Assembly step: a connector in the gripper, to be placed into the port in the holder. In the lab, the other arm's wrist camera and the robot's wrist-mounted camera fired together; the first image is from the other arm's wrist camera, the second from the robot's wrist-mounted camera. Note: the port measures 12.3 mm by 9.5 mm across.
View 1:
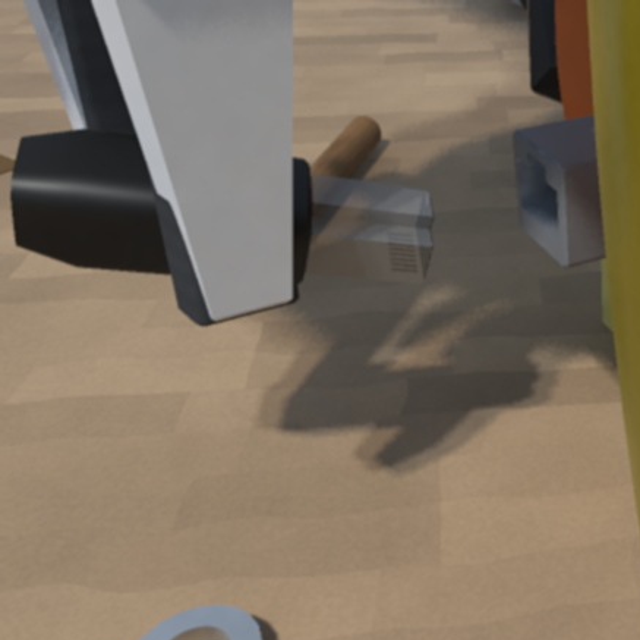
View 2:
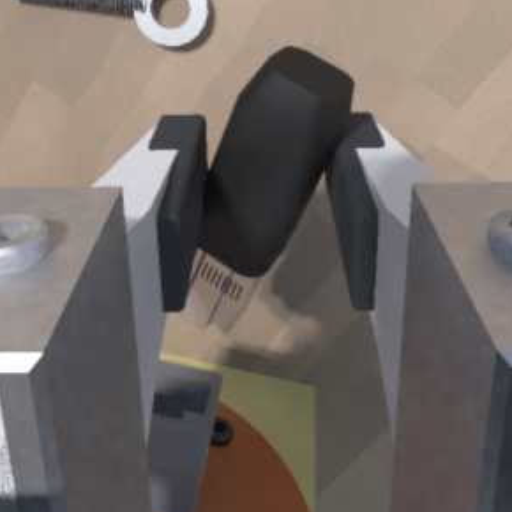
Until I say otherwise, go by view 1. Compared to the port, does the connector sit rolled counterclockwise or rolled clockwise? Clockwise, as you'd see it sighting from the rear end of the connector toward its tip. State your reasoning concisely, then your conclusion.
Across its tip, its midline runs from (417, 260) to (430, 210)
Matched to the port, that would run from (419, 265) to (429, 205)
So it's rolled about 18° clockwise
Answer: Clockwise
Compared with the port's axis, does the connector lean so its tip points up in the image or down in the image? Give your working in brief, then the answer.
Tip at (424, 235)
30 mm back along its center line: (173, 208)
If it were straight, that would be at (184, 292)
The difference has a component of 84.6 px up in the image
At about 8.59 px/mm, that's 84.6 / 8.59 = 9.8 mm
Its rear end leans asin(9.8 / 30) = 19° that way, so its tip points down in the image
Answer: Down
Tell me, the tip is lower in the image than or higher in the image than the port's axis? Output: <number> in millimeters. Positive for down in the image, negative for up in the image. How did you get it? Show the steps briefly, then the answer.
Tip at (424, 235), port at (538, 199)
Gap along the axis ≈ 15.6 mm
Pushed straight in, it lands at (531, 210)
Its miss has a component of 9.6 px down in the image
Scale that way ≈ 7.37 px/mm
Offset = 9.6 / 7.37 = 1.3 mm
Answer: 1.3
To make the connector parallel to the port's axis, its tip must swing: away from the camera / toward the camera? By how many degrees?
Away, 2 degrees
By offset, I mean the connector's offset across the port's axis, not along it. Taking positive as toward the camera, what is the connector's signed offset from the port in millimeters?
-3.7 mm
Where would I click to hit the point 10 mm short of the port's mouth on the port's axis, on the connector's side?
(469, 215)
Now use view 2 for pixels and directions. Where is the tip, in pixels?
(207, 302)
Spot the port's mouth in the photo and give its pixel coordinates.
(172, 391)
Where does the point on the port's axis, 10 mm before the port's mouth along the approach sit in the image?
(181, 338)
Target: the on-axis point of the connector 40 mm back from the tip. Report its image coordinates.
(295, 106)
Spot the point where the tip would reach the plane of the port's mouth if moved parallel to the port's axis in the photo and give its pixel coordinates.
(191, 383)
